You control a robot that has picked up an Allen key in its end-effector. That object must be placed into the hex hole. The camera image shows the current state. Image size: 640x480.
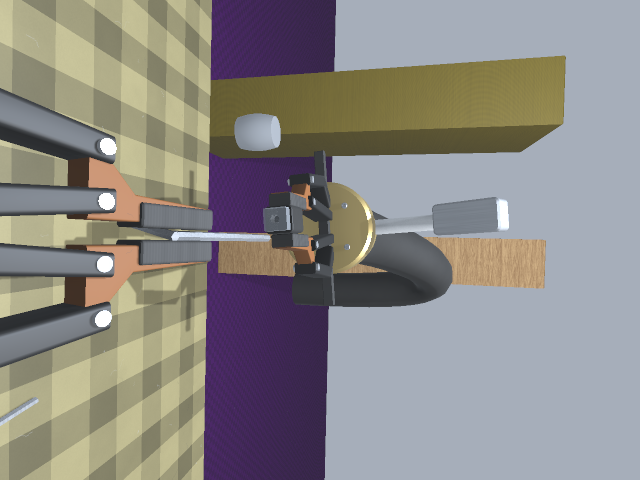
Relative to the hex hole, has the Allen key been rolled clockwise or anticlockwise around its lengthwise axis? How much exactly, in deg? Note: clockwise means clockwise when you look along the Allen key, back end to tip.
Hard to tell from this view: probably between 30° clockwise and 5° anticlockwise. I'd look again from closer, or from another side.
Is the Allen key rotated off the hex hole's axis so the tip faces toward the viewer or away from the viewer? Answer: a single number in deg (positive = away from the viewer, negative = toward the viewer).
-8
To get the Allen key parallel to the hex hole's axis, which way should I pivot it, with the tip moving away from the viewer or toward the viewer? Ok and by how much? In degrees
away, 8°
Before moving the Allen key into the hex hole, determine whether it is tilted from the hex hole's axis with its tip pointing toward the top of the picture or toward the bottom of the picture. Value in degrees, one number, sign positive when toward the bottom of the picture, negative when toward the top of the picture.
+1
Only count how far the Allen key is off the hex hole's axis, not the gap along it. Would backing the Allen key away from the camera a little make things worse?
Yes
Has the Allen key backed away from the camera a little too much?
Yes
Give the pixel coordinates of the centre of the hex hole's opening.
[274, 218]
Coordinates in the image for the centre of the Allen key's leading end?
[267, 238]
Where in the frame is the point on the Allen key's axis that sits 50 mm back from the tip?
[202, 236]
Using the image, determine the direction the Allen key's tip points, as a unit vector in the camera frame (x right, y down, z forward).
[0.38, 0.01, 0.92]
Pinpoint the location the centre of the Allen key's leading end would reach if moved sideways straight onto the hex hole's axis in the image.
[274, 218]
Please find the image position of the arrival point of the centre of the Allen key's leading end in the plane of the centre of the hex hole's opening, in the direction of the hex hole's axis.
[267, 238]
